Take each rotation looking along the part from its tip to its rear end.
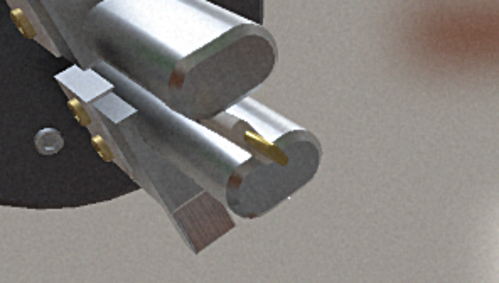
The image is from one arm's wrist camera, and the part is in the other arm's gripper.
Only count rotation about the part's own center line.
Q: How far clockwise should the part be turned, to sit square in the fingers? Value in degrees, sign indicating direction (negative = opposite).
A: 17

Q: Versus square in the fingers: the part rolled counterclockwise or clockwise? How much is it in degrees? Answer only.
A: counterclockwise, 17 degrees
